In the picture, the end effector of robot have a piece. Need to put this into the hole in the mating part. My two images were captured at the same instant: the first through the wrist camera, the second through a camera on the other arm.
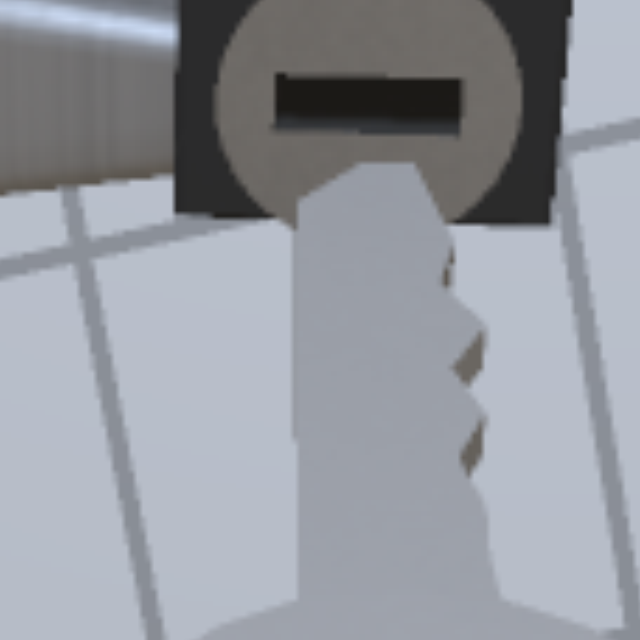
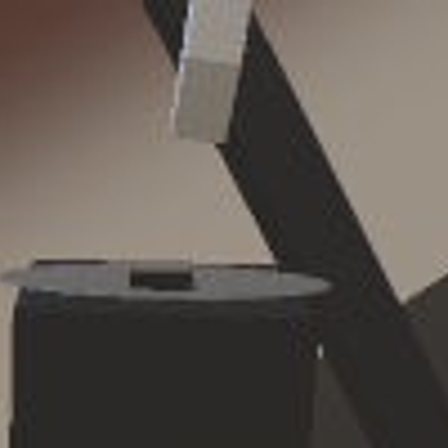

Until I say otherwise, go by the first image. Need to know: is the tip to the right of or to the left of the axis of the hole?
right

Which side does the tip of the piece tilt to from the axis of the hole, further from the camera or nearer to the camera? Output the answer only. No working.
nearer

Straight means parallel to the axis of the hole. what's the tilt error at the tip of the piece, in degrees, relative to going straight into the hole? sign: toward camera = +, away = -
+7°

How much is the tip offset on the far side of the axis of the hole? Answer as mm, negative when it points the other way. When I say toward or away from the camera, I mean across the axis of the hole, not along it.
1

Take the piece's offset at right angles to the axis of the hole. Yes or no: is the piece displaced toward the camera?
No

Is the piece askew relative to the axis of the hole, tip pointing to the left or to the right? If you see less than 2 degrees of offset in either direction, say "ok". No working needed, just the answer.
left

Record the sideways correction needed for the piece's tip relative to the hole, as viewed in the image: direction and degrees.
Right, 3°

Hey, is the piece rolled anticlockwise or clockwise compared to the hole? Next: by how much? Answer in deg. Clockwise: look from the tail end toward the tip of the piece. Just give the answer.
0 degrees

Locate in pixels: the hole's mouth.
[368, 105]

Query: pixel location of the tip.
[386, 185]

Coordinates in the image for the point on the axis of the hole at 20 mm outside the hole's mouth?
[356, 316]

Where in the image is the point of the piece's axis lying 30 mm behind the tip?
[402, 620]

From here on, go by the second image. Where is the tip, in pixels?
[196, 140]

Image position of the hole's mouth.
[162, 281]

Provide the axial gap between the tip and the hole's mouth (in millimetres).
6 mm

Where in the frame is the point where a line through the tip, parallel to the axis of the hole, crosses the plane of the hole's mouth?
[189, 279]

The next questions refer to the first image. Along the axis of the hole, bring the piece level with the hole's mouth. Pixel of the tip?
[388, 130]
